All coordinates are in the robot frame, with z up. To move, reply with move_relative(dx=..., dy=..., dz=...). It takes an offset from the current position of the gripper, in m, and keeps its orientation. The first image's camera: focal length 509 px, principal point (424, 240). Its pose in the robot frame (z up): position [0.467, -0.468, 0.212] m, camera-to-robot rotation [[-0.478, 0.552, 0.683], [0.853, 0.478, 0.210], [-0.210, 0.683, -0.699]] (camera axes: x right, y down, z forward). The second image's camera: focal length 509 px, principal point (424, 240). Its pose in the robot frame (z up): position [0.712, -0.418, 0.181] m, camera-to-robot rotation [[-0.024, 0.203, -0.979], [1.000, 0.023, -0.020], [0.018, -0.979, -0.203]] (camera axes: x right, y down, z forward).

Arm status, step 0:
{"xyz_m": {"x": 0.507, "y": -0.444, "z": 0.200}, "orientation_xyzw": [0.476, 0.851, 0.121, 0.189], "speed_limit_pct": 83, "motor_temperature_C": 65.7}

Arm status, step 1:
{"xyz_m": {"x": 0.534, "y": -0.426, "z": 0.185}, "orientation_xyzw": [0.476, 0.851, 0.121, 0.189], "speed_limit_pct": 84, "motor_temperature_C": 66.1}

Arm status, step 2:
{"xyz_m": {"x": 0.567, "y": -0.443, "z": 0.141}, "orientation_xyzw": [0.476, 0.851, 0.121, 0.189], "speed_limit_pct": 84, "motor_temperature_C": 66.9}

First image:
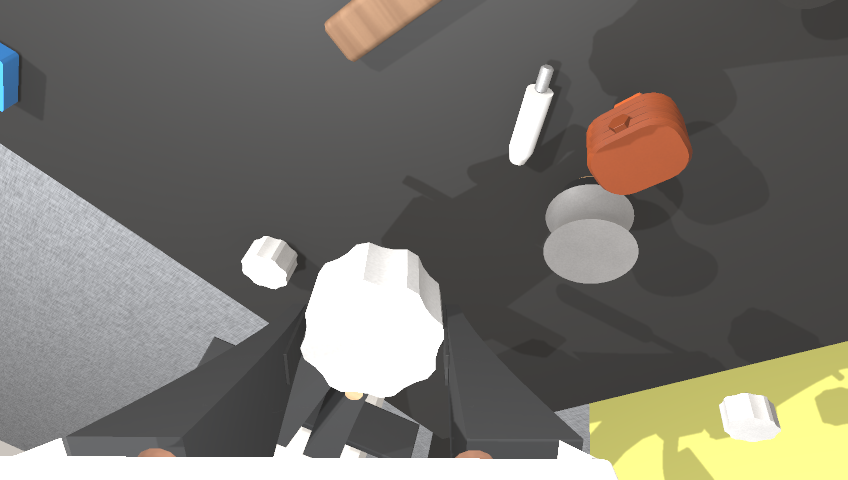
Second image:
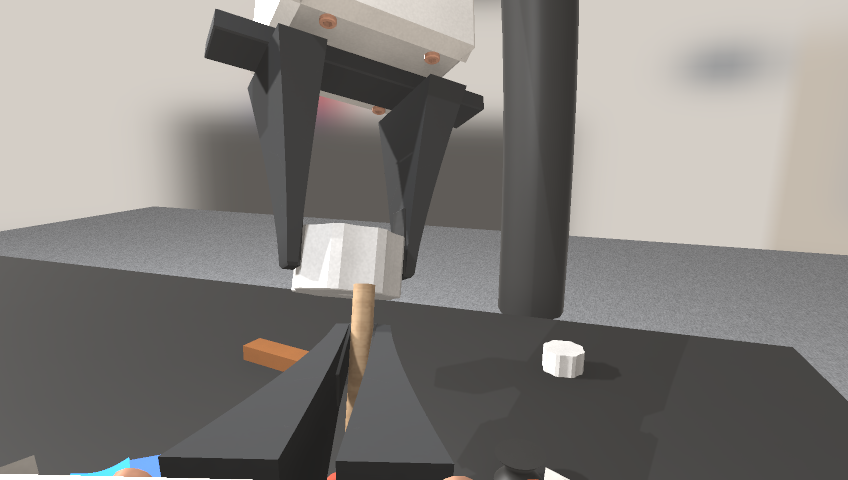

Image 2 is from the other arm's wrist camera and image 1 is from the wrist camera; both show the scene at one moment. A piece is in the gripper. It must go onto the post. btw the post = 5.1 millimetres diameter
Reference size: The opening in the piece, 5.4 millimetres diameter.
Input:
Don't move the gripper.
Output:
move_relative(dx=0.000, dy=0.000, dz=0.000)
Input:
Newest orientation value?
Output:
[0.476, 0.851, 0.121, 0.189]
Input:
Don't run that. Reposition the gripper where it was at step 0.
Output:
move_relative(dx=-0.060, dy=-0.001, dz=0.059)
